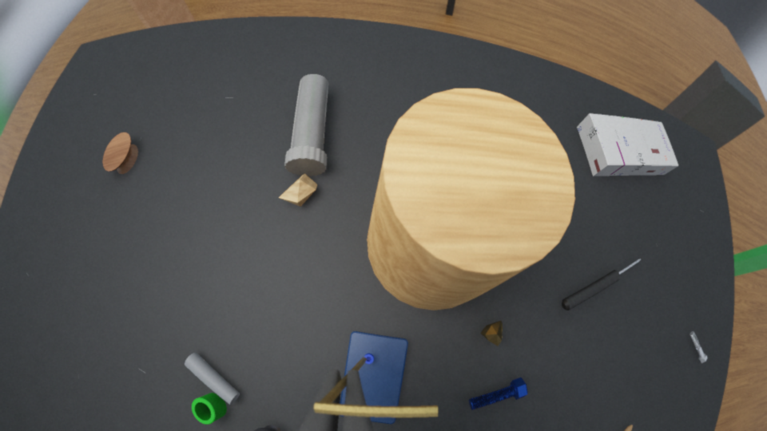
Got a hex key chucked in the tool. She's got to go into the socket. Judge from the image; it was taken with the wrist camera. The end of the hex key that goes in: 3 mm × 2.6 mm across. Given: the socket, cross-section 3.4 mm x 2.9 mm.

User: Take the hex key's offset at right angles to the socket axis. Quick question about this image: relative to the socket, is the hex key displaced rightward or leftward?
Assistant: It's displaced leftward.

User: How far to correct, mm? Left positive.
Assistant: -1 mm

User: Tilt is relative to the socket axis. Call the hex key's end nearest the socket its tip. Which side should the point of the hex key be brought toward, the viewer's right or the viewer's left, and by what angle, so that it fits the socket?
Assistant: The viewer's left, 4°

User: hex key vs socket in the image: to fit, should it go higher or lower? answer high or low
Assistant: low

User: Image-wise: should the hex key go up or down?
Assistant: Down

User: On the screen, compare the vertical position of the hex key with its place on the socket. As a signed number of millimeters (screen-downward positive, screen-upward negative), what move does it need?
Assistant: +3 mm
